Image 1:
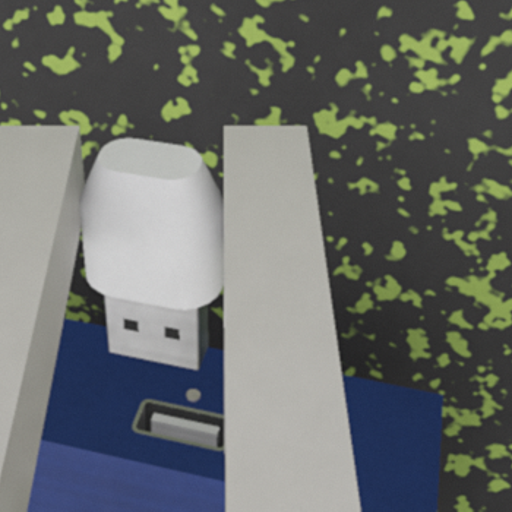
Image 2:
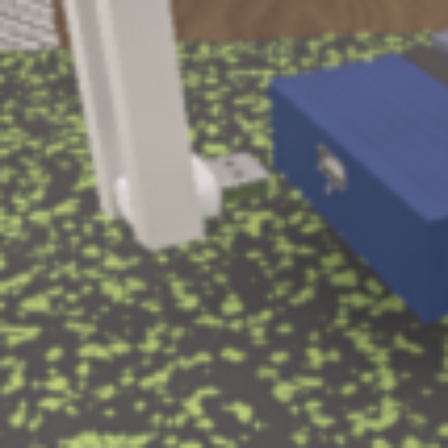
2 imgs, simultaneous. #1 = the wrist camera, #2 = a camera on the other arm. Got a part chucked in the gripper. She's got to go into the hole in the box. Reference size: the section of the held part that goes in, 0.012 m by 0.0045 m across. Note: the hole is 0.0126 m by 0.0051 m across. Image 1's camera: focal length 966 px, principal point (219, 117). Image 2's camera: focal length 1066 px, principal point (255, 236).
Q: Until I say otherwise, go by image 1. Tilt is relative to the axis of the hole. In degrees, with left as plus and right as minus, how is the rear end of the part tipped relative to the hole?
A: +2°
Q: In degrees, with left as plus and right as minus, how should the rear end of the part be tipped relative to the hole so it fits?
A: -2°
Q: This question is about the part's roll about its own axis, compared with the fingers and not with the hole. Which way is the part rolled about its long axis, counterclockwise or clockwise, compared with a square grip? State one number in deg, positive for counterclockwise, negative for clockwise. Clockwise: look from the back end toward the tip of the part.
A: -15
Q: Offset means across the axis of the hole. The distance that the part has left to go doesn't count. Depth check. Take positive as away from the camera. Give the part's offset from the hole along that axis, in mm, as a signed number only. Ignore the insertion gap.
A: -3
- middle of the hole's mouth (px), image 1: (183, 424)
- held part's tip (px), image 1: (158, 349)
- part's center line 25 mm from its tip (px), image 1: (151, 191)
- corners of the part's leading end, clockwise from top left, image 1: (120, 328), (208, 345), (199, 371), (108, 352)
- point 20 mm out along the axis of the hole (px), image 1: (186, 318)
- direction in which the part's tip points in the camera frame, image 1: [0.00, 0.84, 0.54]
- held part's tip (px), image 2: (259, 172)
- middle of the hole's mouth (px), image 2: (330, 166)
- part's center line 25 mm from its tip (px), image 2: (146, 198)
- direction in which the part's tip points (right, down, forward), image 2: [0.92, -0.23, 0.33]
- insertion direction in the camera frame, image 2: [0.93, -0.23, 0.29]
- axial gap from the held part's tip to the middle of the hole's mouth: 18 mm
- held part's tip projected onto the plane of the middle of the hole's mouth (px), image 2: (335, 155)
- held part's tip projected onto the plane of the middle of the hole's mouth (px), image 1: (157, 443)
